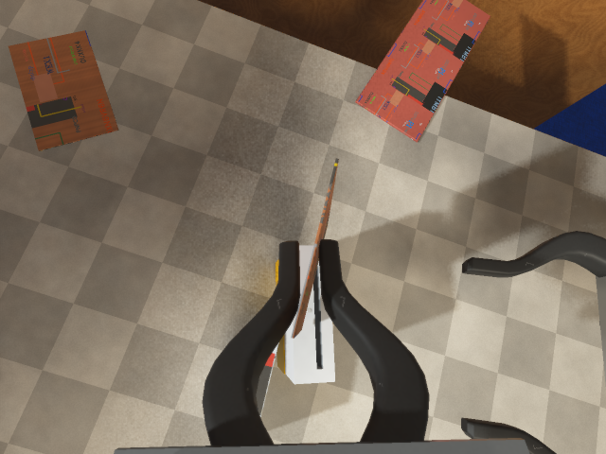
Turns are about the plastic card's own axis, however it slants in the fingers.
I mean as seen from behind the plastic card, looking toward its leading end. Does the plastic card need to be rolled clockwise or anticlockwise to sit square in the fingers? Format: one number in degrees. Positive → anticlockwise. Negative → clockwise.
16
